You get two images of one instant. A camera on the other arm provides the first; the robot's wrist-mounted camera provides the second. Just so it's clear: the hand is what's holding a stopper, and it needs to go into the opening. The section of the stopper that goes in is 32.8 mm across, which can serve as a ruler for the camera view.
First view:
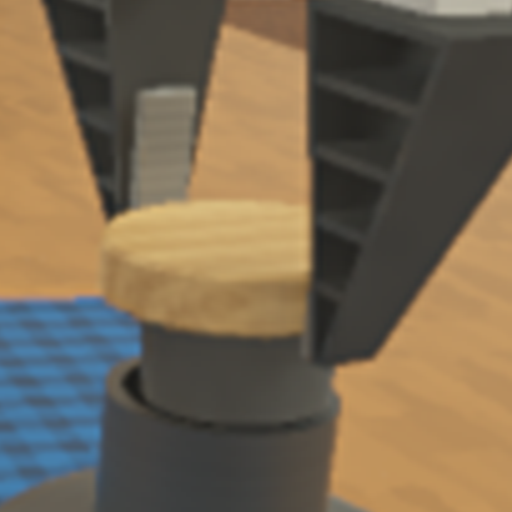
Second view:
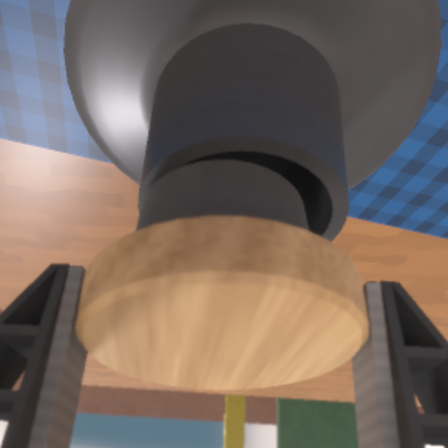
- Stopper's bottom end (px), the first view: [236, 391]
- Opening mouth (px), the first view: [222, 389]
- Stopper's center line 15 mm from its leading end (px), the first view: [241, 303]
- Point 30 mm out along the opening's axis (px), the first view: [242, 213]
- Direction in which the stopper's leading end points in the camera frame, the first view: [-0.03, 0.93, 0.36]
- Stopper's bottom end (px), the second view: [222, 222]
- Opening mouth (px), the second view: [241, 219]
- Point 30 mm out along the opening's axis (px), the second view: [235, 370]
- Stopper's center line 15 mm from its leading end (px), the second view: [221, 291]
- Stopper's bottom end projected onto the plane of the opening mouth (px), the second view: [222, 218]
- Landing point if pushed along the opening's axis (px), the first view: [236, 397]

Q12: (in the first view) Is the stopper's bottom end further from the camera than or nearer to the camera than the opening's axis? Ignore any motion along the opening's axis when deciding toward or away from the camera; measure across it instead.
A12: Nearer

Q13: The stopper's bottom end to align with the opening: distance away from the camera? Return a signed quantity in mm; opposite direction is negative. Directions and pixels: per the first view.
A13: 2.8

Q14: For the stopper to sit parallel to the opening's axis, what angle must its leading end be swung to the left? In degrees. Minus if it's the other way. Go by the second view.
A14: -2.6

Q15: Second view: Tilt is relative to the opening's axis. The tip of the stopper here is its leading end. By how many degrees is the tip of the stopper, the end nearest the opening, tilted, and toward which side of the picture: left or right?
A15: 2.6° to the left
